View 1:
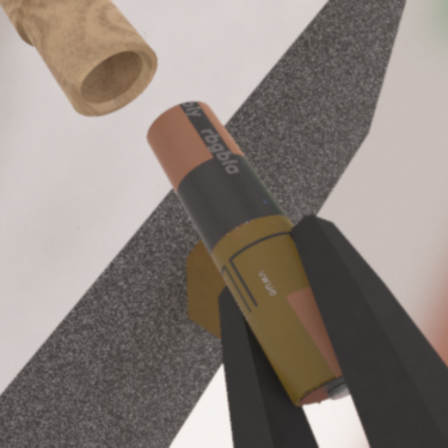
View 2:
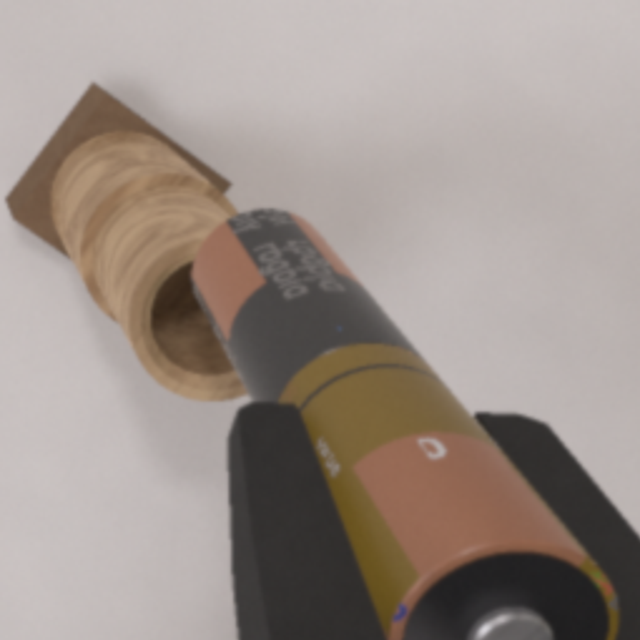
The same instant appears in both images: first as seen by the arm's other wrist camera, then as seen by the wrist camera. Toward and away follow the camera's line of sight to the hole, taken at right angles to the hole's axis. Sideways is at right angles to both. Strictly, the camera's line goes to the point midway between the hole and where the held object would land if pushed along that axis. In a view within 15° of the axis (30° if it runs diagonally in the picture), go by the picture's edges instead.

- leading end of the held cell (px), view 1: (178, 125)
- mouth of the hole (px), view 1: (115, 82)
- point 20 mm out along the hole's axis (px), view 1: (156, 138)
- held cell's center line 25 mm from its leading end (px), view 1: (228, 204)
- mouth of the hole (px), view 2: (215, 320)
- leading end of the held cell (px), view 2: (259, 269)
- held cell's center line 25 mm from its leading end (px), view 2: (327, 370)
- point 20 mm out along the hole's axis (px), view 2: (258, 374)
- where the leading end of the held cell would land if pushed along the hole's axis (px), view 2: (227, 237)
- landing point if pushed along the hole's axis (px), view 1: (148, 86)
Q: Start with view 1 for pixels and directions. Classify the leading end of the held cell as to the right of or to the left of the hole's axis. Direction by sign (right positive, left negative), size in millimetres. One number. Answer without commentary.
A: 6.4
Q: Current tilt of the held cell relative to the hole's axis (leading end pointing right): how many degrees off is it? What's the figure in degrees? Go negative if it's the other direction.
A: 5
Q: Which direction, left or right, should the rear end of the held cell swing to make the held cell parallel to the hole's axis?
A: right
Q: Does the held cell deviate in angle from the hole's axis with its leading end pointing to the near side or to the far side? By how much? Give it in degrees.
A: far side, 7°
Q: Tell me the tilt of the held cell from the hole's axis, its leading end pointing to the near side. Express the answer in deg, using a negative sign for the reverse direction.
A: -7
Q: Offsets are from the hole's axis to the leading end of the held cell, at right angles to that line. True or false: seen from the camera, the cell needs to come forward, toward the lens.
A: True
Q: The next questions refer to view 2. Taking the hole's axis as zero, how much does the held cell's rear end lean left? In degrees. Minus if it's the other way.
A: 0
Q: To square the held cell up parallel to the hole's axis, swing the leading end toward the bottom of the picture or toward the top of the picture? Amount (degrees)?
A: down, 9°
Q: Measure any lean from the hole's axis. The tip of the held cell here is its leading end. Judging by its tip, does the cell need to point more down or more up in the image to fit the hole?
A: down
